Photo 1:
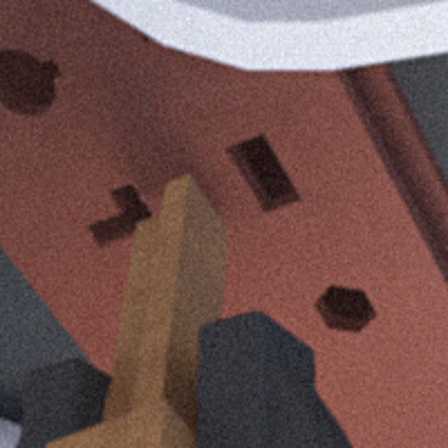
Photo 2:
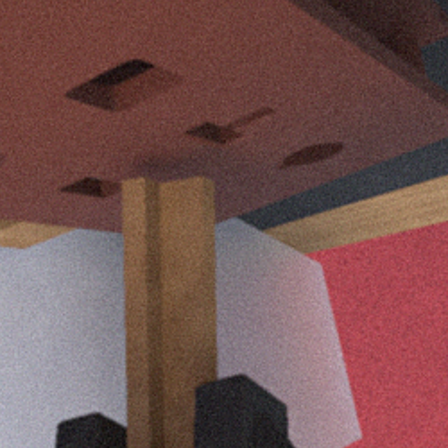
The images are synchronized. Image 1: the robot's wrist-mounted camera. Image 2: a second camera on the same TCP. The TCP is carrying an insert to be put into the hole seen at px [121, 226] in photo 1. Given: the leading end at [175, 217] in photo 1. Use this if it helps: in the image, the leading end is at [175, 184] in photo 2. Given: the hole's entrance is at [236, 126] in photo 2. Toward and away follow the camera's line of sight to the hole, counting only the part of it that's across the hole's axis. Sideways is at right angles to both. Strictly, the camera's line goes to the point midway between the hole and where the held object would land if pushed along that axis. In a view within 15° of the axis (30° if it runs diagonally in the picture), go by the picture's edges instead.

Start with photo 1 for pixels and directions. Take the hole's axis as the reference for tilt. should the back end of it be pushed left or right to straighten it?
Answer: left

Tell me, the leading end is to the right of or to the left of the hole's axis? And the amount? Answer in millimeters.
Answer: 4.6 mm right

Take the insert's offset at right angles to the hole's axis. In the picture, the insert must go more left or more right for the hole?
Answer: More left

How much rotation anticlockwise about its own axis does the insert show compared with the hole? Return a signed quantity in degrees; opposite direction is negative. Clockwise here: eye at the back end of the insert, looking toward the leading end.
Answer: -2

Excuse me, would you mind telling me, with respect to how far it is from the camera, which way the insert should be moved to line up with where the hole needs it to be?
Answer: Farther from the camera

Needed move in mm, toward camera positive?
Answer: -7.2 mm

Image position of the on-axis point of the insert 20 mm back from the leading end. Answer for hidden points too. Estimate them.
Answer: [158, 349]

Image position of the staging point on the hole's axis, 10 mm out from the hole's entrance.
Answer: [89, 282]

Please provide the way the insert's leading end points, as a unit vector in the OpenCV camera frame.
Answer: [0.02, -0.70, 0.71]

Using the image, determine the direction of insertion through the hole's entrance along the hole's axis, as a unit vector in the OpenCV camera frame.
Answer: [0.23, -0.67, 0.70]

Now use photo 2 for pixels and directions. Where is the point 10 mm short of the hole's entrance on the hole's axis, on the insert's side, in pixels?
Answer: [259, 224]

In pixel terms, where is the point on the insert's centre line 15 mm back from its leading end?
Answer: [178, 327]

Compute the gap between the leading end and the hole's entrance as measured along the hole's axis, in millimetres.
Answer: 3.0

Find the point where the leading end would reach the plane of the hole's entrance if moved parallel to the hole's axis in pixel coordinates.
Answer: [169, 157]

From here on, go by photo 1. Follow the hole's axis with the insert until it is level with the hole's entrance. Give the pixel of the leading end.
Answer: [184, 201]
